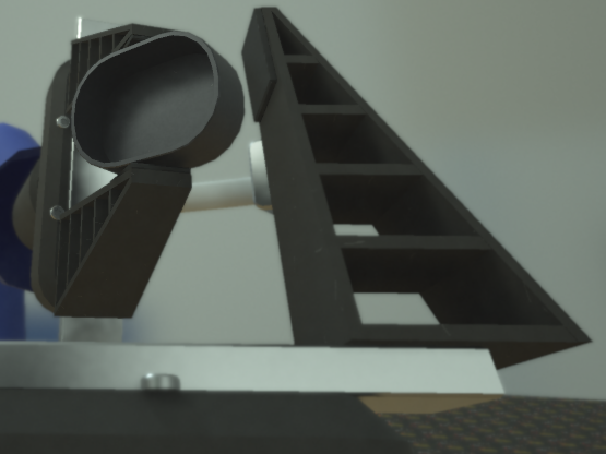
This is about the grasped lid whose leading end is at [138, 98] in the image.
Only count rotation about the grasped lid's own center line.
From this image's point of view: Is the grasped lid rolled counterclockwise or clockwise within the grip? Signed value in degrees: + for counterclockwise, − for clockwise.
5

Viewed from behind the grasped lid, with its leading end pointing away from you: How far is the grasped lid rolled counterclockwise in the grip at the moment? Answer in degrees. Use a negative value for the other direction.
-5

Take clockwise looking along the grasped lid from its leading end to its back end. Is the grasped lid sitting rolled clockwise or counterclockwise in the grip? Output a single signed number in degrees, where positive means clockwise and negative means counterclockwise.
-5
